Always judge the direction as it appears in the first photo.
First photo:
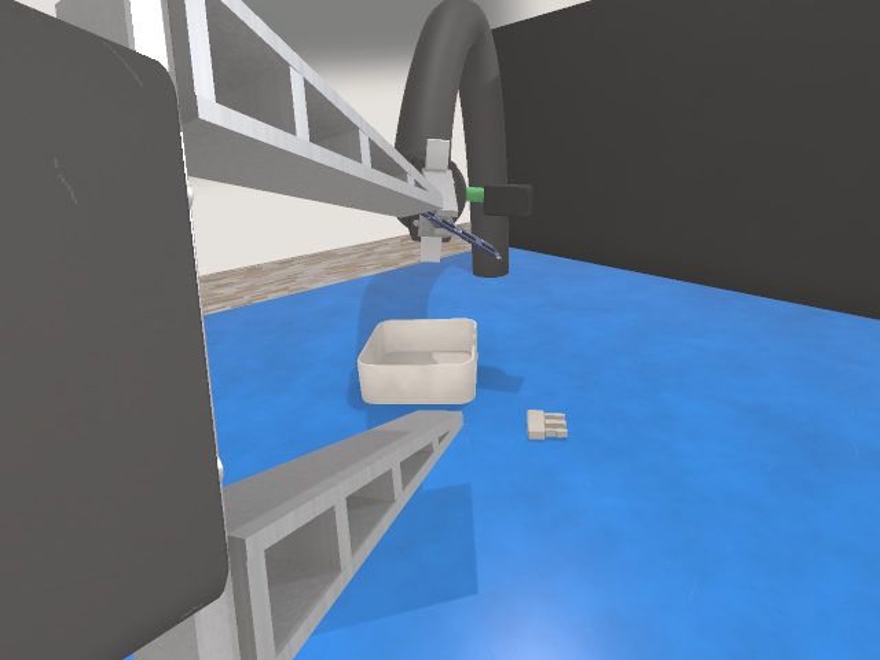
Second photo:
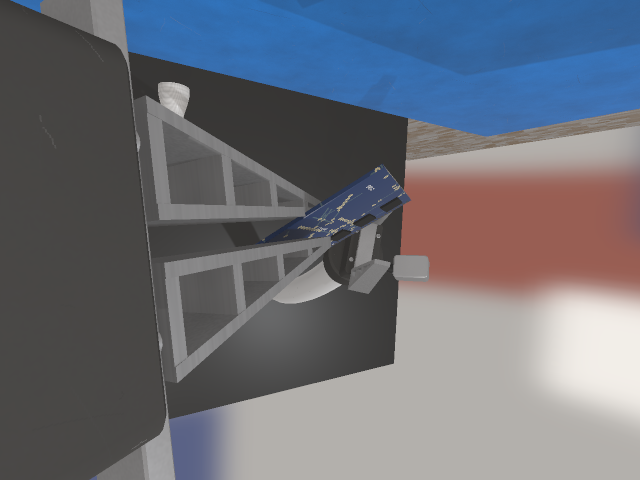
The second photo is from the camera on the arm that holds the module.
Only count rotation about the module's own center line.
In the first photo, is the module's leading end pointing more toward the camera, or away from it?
toward

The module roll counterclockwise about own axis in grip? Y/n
no
